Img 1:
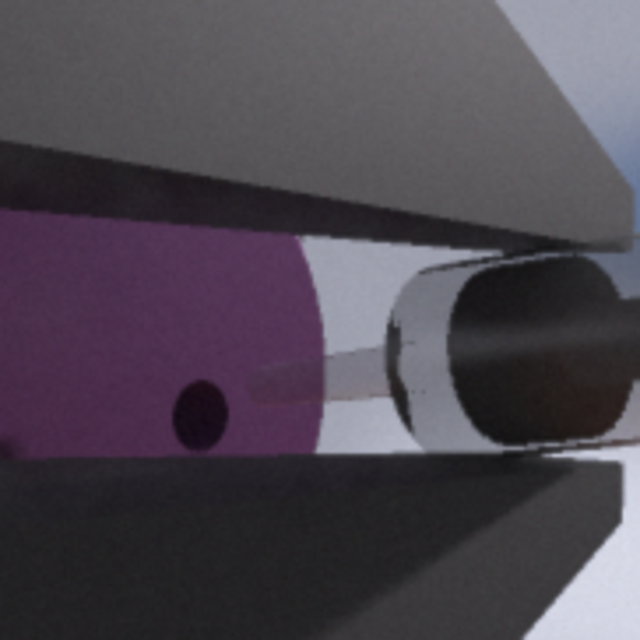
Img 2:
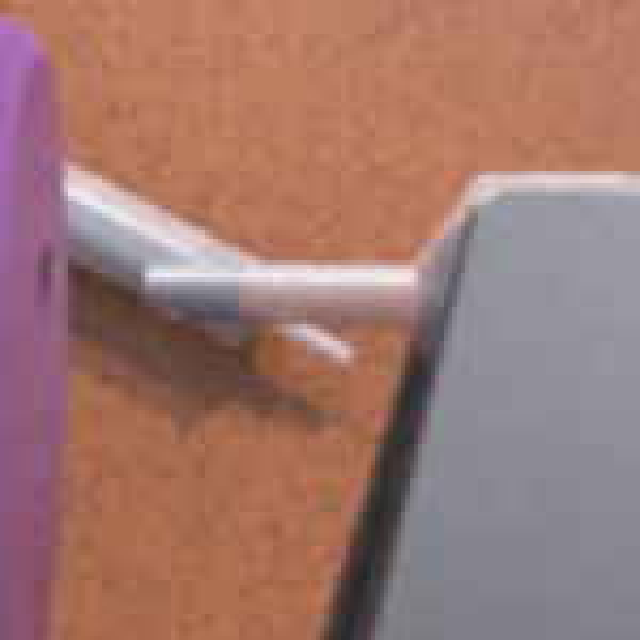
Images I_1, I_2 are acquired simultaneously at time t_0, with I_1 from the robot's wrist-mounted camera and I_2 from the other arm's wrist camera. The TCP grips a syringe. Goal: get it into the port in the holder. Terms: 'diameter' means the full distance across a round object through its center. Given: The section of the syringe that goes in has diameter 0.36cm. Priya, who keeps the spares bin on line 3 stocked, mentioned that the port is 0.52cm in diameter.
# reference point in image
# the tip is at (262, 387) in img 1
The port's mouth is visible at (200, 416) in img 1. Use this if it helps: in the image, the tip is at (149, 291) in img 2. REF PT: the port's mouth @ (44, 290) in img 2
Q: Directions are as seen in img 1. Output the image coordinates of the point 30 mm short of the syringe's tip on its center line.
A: (615, 342)

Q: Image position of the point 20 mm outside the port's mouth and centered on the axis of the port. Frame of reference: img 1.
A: (417, 430)

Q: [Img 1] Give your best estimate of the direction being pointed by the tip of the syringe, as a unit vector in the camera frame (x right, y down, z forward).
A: [-0.87, 0.11, 0.49]

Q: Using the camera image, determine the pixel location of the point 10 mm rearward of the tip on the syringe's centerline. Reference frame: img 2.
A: (337, 296)

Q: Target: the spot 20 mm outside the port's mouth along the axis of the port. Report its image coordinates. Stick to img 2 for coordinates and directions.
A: (414, 299)

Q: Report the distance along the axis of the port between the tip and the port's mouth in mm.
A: 6 mm

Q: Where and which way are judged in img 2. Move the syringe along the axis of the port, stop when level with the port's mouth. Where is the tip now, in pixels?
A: (40, 288)

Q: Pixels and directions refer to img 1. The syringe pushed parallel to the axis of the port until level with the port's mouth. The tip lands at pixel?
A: (202, 383)

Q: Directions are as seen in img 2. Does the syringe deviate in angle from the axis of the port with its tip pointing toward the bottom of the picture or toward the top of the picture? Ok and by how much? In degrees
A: 0°

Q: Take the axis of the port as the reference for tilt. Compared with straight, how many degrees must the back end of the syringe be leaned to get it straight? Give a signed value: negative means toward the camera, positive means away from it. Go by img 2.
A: +8°

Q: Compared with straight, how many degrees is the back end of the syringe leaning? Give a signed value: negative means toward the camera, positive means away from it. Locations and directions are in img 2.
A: -8°

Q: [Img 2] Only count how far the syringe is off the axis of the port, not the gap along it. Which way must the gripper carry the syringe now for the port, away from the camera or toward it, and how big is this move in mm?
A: Away from the camera, 2 mm.
